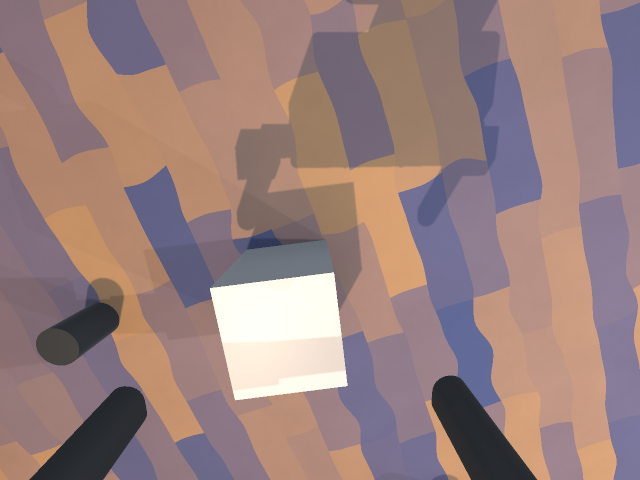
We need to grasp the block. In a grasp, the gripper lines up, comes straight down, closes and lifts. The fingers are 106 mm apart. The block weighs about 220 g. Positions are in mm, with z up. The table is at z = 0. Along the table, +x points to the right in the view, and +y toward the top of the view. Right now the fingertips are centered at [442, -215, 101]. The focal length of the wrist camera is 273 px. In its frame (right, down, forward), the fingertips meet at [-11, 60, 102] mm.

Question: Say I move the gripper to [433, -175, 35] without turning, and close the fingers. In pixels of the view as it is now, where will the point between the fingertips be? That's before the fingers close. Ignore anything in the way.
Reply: [283, 250]

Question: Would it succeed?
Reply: No
